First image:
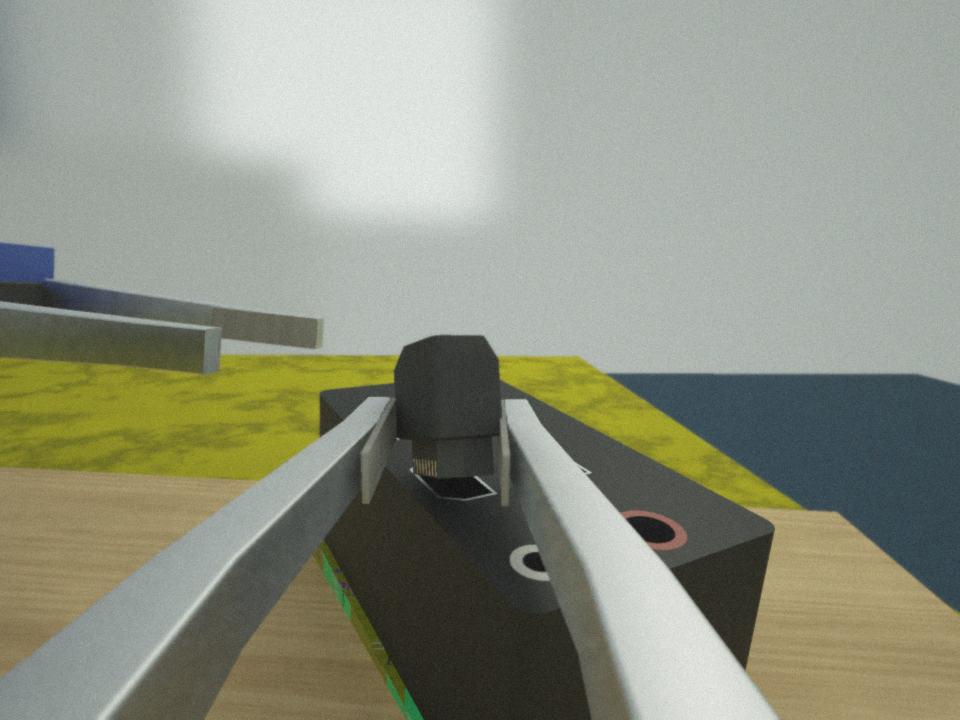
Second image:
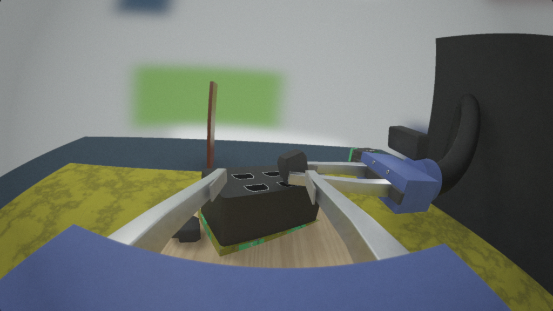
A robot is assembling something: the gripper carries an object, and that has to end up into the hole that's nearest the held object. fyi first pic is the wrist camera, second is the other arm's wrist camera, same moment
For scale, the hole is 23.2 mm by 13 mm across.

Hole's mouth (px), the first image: [448, 478]
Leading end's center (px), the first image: [449, 474]
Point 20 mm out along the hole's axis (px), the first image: [452, 405]
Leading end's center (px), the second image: [295, 180]
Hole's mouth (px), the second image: [288, 183]
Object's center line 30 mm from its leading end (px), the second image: [291, 156]
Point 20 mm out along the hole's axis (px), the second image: [292, 166]
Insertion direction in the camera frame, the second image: [-0.16, 0.96, 0.24]
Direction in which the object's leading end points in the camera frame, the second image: [0.17, 0.91, 0.38]
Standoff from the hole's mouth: 0.0044 m
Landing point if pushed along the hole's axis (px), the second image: [294, 184]
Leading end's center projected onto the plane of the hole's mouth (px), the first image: [448, 490]

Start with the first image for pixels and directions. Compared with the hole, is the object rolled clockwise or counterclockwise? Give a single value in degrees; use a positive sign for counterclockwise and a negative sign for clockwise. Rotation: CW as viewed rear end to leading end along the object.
-3

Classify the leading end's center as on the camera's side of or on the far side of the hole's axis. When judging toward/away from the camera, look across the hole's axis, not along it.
Camera's side

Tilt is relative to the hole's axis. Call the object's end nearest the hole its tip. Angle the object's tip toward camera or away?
away

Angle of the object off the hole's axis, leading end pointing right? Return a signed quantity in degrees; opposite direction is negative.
6

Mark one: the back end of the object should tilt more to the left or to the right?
right

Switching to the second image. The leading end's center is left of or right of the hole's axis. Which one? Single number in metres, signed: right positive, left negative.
0.0064

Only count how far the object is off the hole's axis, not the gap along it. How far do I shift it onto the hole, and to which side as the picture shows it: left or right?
6.4 mm to the left
